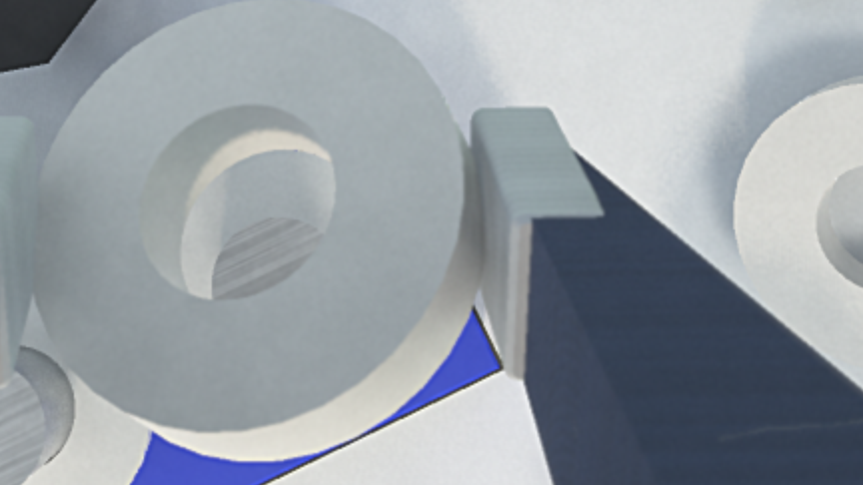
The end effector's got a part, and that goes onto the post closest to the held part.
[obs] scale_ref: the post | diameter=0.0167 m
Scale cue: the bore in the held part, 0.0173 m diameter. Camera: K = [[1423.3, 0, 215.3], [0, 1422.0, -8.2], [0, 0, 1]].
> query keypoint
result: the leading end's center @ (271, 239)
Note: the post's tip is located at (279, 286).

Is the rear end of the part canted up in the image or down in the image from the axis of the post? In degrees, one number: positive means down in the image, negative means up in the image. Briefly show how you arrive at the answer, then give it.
Leading end at (271, 239)
10 mm back along its center line: (232, 195)
If it were straight, that would be at (273, 236)
The difference has a component of 41.7 px up in the image
At about 12.42 px/mm, that's 41.7 / 12.42 = 3.4 mm
Its rear end leans asin(3.4 / 10) = 20° that way, so its leading end points down in the image
Answer: -20
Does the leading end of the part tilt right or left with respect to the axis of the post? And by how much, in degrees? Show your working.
Leading end at (271, 239)
10 mm back along its center line: (232, 195)
If it were straight, that would be at (273, 236)
The difference has a component of 40.9 px left
At about 12.3 px/mm, that's 40.9 / 12.3 = 3.3 mm
Its rear end leans asin(3.3 / 10) = 19° that way, so its leading end points right
Answer: right, 19 degrees
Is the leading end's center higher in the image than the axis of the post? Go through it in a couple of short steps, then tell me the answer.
Leading end at (271, 239), post at (279, 286)
Gap along the axis ≈ 50.2 mm
Pushed straight on, it lands at (266, 248)
Its miss has a component of 38.4 px up in the image
Scale that way ≈ 8.35 px/mm
Offset = 38.4 / 8.35 = 4.6 mm
Answer: yes
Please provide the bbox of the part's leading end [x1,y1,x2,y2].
[75, 48, 487, 461]
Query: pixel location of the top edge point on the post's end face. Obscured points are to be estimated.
(279, 217)
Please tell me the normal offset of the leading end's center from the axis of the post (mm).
4.8 mm
